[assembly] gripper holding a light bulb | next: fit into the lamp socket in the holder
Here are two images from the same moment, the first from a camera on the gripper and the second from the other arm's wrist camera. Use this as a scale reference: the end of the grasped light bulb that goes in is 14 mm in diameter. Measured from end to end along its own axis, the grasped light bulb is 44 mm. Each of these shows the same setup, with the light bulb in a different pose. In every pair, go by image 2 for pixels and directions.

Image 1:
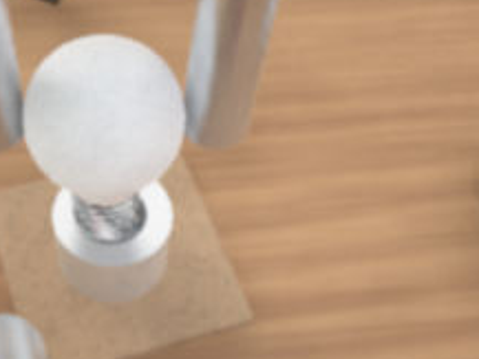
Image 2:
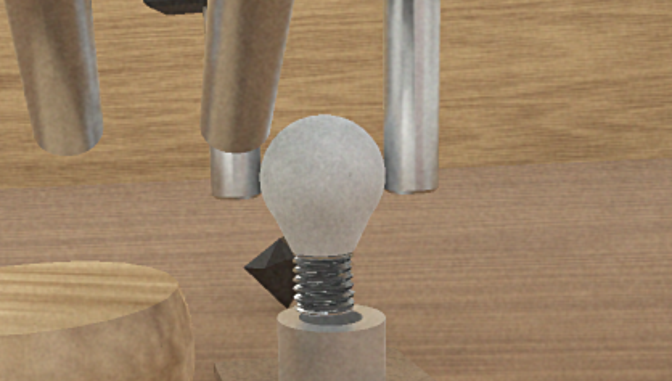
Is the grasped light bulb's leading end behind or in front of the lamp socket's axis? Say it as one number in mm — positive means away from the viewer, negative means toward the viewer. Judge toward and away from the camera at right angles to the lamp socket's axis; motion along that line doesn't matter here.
-1
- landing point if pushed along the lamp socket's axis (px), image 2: [324, 317]
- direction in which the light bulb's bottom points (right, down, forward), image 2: [0.06, 0.98, 0.20]
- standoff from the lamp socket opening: 2 mm

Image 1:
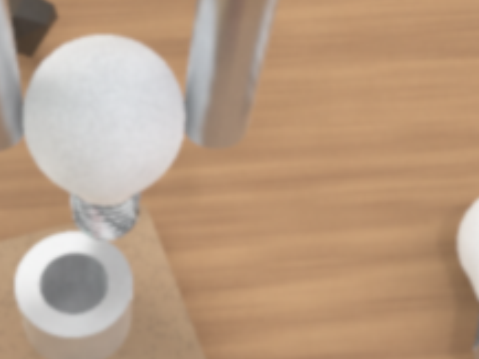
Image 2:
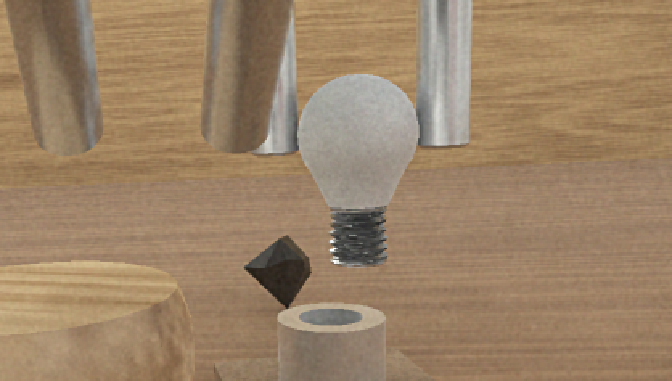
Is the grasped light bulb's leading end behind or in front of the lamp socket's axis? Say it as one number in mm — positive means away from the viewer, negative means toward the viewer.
+11
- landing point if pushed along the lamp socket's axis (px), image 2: [359, 304]
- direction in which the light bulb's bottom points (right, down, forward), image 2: [0.06, 0.98, 0.20]
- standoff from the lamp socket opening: 11 mm

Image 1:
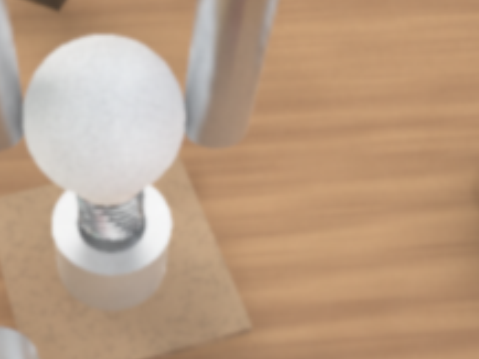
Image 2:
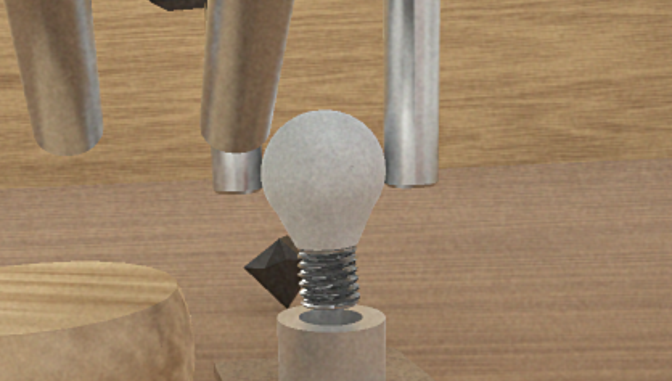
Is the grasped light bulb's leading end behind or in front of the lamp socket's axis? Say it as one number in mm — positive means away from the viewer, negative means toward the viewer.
0
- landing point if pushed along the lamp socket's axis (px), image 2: [330, 316]
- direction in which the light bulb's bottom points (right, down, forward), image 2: [0.10, 0.98, 0.19]
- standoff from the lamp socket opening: 3 mm
